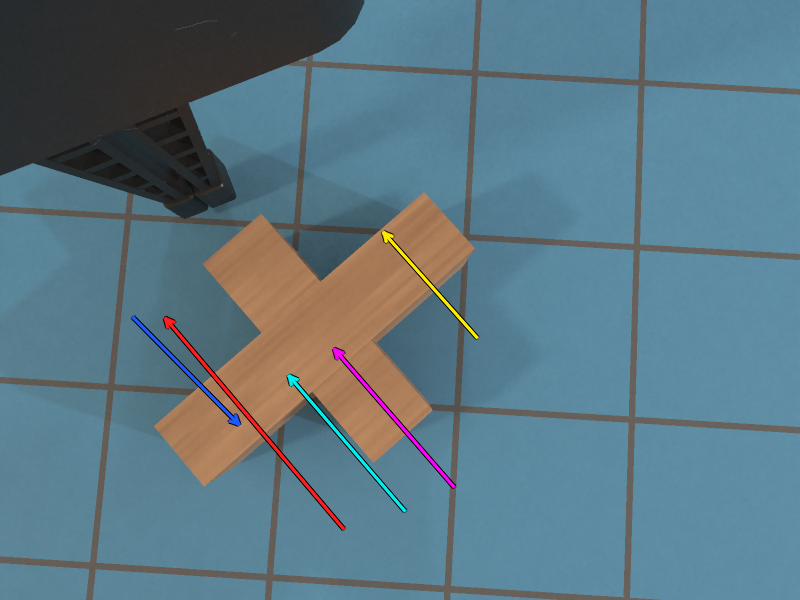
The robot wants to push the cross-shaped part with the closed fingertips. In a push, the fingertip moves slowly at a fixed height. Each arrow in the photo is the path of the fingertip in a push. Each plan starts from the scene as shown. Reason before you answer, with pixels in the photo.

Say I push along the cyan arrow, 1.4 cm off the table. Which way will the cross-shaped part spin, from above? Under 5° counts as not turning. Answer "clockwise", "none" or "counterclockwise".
Center of mass: (324, 338)
Path: (404, 510) to (289, 376)
Looking along the push, its line passes 1.4 cm left of the center of mass.
Pushing on the left turns it clockwise.
Answer: clockwise

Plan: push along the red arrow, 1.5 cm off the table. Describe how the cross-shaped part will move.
Center of mass: (324, 338)
Path: (343, 528) to (165, 318)
Looking along the push, its line passes 3.0 cm left of the center of mass.
Pushing on the left turns it clockwise.
Answer: It slides, and turns clockwise by about 50° (seen from above).
